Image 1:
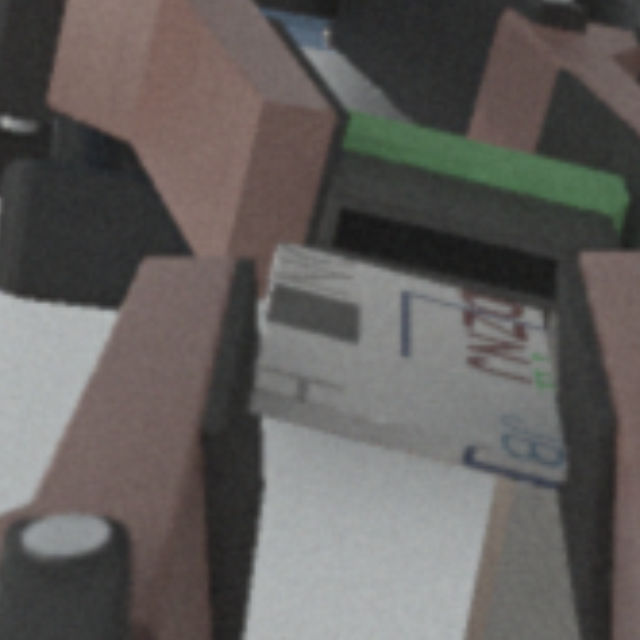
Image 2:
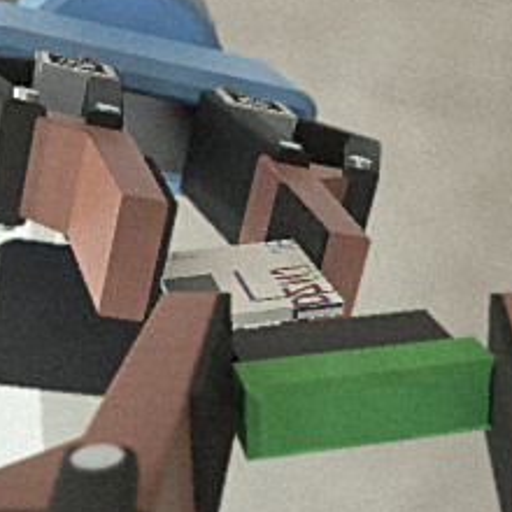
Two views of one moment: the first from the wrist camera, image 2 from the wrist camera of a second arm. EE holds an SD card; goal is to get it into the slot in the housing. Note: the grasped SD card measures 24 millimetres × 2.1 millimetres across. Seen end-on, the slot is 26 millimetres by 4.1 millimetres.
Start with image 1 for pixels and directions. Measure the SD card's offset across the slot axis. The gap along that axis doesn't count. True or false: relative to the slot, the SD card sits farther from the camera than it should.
False
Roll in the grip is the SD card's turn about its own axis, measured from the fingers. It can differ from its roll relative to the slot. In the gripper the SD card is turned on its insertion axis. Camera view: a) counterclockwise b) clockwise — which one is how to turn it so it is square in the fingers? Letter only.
a
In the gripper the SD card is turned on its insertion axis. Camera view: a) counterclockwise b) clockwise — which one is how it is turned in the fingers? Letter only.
b
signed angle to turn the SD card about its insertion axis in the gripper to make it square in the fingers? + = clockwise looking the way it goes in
-16°
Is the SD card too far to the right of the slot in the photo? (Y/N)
N
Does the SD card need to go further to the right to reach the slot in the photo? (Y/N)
Y
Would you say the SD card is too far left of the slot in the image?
Yes
